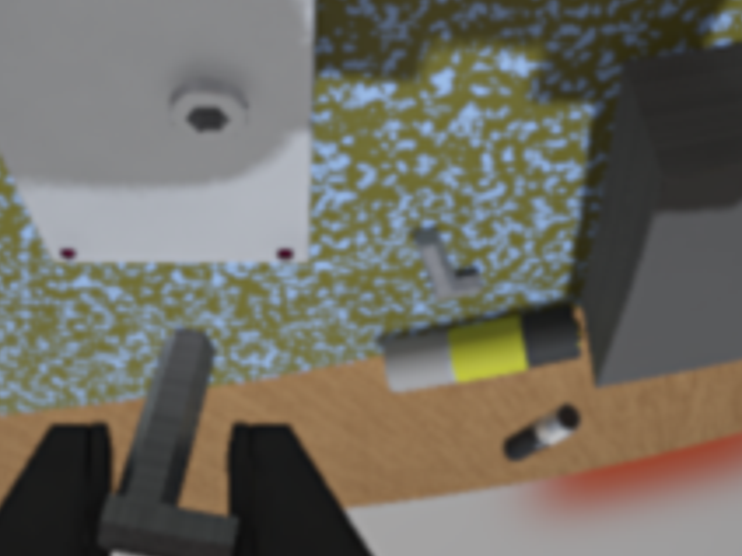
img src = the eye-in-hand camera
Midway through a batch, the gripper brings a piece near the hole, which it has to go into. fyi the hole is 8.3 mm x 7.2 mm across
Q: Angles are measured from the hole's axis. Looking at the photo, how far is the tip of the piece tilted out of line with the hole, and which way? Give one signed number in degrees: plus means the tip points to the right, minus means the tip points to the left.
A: 8°
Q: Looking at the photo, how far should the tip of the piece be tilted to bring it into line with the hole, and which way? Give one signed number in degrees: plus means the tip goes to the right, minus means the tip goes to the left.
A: -8°
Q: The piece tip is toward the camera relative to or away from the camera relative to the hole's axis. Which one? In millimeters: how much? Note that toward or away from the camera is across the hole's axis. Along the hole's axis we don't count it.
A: Toward, 7 mm
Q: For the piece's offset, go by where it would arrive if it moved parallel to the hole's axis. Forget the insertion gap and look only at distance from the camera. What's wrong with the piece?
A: Too close to the camera.
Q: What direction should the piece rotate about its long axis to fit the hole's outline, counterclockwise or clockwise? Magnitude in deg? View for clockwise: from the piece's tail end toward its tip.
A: Hard to tell from this view: somewhere between 3° clockwise and 28° counterclockwise. A closer look or another angle would help.
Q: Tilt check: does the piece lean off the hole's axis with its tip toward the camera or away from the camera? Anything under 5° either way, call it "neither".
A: Away
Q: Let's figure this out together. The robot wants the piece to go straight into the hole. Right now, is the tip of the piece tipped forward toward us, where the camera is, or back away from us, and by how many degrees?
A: Back away from us, 22 degrees.
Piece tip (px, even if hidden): [190, 343]
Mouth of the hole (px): [207, 119]
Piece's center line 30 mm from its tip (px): [139, 524]
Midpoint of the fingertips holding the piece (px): [170, 437]
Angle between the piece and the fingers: 21°
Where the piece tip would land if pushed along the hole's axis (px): [207, 93]
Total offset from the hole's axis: 7 mm
